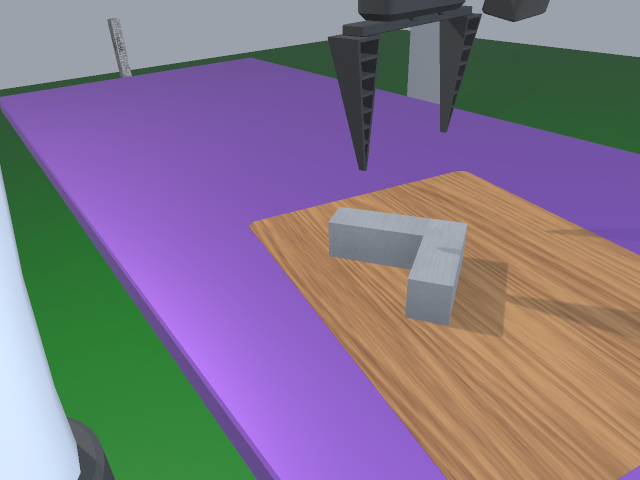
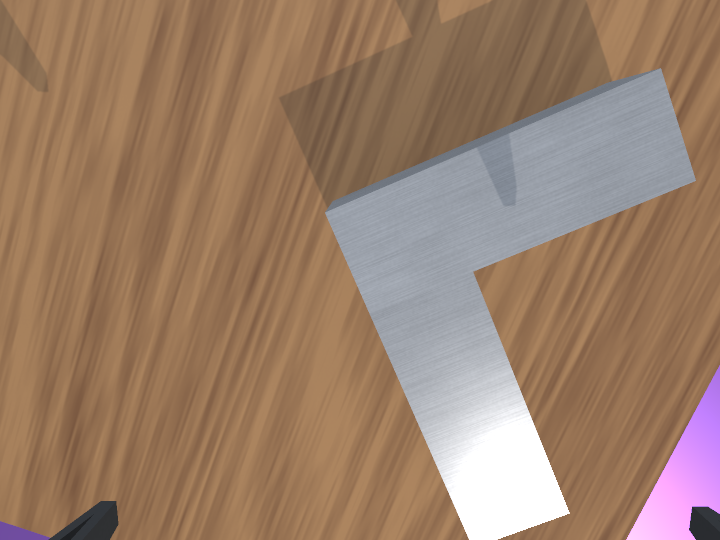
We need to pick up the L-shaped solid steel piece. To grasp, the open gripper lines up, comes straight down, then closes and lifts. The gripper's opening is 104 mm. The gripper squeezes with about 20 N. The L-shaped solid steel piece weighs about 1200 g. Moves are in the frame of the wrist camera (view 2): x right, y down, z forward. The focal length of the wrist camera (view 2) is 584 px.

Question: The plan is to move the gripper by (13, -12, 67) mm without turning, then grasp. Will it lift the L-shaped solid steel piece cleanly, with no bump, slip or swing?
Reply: No.
